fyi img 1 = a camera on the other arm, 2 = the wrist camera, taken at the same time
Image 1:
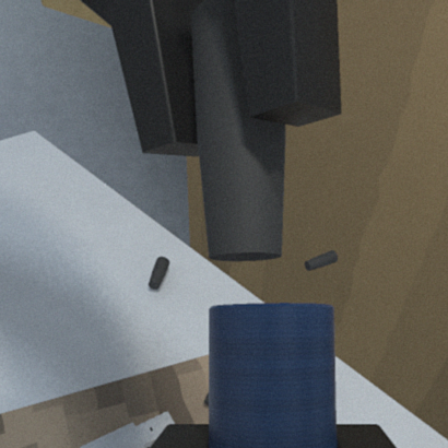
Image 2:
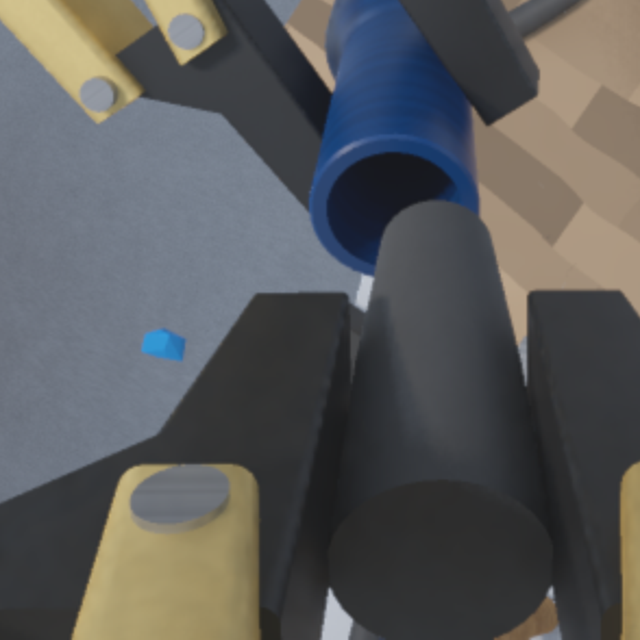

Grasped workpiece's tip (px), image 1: (245, 257)
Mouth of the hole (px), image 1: (271, 306)
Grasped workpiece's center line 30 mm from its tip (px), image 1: (239, 66)
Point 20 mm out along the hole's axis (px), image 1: (270, 173)
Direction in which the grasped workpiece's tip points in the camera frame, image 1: [0.03, 1.00, -0.04]
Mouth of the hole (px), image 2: (394, 211)
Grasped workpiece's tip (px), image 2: (436, 249)
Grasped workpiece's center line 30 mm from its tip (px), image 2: (439, 484)
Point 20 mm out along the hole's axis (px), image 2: (386, 335)
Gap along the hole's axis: 0.77 cm
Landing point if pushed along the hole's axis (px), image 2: (436, 208)
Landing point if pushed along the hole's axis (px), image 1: (245, 307)

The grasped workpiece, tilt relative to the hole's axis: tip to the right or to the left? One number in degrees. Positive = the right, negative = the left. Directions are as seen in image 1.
+1

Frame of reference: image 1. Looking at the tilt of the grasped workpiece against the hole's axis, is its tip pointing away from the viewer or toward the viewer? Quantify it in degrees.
Away, 2 degrees

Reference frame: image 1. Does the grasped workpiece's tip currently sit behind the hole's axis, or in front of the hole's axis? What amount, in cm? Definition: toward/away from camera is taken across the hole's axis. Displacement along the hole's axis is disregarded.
Behind, 0.24 cm

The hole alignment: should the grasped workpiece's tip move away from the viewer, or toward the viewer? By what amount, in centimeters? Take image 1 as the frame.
Toward, 0.24 cm

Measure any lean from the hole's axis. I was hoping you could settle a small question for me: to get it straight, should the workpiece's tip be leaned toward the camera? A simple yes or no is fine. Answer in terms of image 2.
Yes

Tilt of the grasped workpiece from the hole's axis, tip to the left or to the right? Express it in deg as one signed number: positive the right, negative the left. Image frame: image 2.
0
